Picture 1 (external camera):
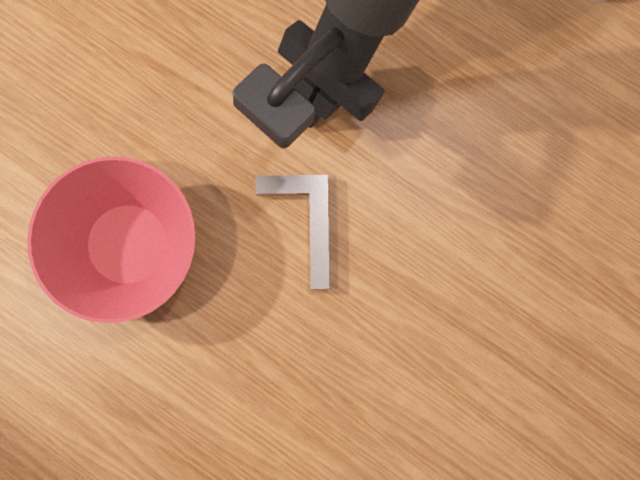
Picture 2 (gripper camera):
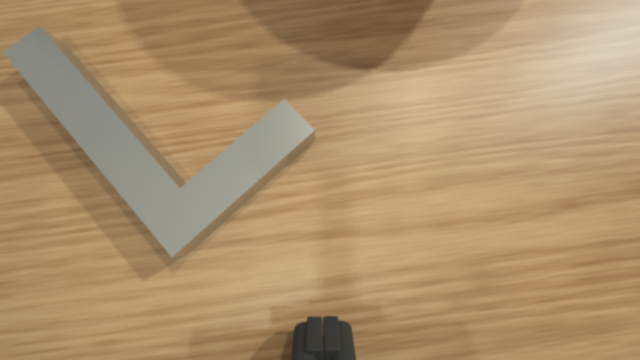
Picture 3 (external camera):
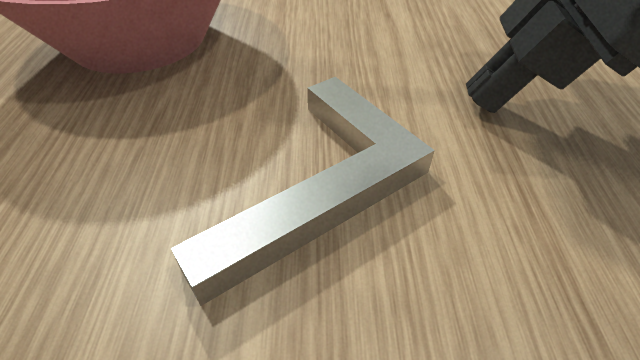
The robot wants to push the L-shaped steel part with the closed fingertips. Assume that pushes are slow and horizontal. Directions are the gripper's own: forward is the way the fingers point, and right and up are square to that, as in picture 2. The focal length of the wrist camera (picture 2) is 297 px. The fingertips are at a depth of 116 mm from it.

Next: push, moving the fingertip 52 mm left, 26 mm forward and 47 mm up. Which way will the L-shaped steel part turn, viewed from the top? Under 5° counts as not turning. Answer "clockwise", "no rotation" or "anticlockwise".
no rotation

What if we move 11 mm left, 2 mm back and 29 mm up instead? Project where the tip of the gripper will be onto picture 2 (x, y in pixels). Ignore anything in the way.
(291, 277)
